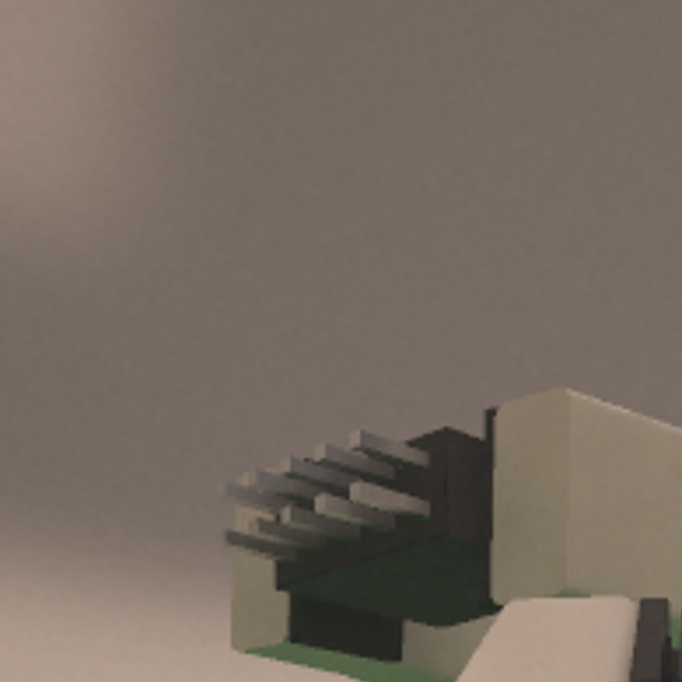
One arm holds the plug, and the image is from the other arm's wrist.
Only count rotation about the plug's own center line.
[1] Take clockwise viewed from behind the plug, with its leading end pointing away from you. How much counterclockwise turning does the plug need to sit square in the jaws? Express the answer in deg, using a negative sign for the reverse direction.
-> 4
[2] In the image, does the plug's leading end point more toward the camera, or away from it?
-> toward
